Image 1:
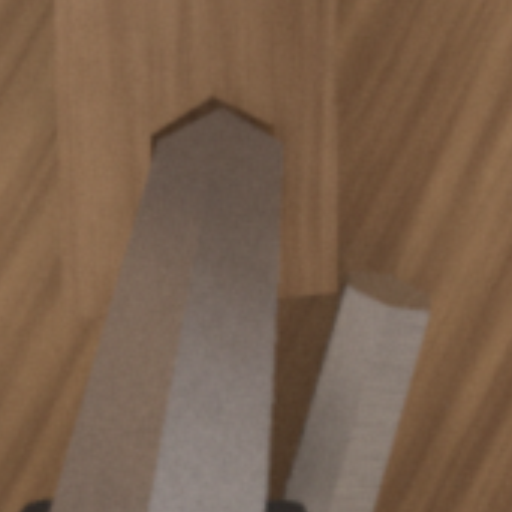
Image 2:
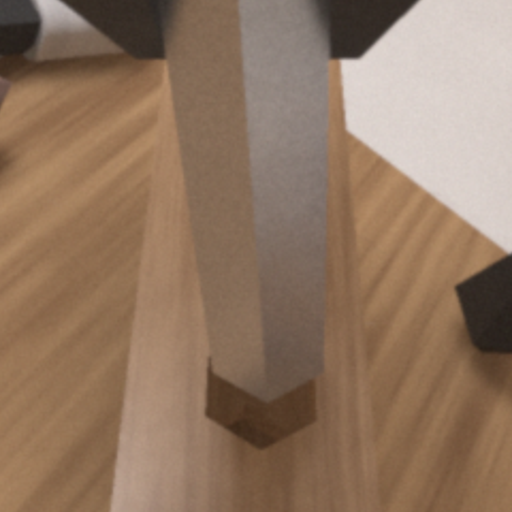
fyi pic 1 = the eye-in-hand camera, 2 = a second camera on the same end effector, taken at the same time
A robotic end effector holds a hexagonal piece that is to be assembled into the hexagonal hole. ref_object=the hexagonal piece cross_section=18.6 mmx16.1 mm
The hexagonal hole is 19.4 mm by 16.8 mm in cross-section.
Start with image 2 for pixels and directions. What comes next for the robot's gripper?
Swing the hexagonal piece's back end 9° right and 4° away from the camera, pivoting on its tip. Move the hexagonal piece 2.1 mm towards the camera. Then push it straight in.
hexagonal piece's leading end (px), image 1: (219, 176)
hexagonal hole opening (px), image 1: (213, 165)
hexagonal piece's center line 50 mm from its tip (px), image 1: (182, 408)
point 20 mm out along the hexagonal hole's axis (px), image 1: (227, 227)
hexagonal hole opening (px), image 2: (261, 388)
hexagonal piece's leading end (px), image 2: (269, 343)
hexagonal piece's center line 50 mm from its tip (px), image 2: (255, 112)
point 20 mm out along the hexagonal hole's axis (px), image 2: (278, 315)
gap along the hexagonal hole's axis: 9.3 mm
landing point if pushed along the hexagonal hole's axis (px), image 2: (261, 375)
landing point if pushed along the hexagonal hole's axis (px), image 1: (213, 149)
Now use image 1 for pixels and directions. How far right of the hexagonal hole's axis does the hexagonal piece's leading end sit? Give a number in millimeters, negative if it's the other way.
0.5
